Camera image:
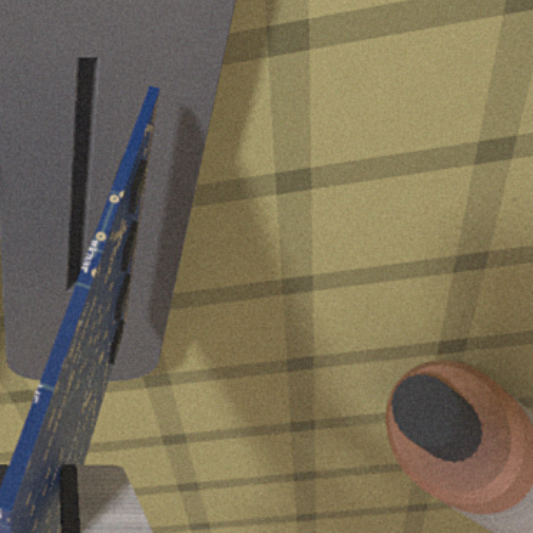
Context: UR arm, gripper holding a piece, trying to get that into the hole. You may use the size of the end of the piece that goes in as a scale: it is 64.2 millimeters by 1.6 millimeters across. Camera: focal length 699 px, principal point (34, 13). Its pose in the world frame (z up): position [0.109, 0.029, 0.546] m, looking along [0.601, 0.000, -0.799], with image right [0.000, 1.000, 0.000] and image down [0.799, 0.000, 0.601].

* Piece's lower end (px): (136, 220)
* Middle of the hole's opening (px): (80, 192)
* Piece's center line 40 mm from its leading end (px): (62, 451)
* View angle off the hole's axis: 51°
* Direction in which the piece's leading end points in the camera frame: [0.36, -0.55, 0.75]
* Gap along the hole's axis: 6.7 mm
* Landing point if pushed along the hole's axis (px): (132, 190)
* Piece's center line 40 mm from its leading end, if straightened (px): (171, 474)

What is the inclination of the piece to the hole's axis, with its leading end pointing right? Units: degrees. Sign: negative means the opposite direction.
+21

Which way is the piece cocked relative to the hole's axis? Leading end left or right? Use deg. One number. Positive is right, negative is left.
+21

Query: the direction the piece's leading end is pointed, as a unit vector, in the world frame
[0.01, 0.36, -0.93]

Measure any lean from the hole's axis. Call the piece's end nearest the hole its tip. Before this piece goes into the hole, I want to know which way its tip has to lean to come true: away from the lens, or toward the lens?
Toward the lens

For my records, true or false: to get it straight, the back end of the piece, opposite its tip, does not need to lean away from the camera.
False

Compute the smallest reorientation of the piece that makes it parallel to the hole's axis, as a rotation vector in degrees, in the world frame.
[-21, 1, 0]

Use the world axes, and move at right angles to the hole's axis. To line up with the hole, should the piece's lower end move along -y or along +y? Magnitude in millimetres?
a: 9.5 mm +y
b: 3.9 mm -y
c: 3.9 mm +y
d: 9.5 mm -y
d
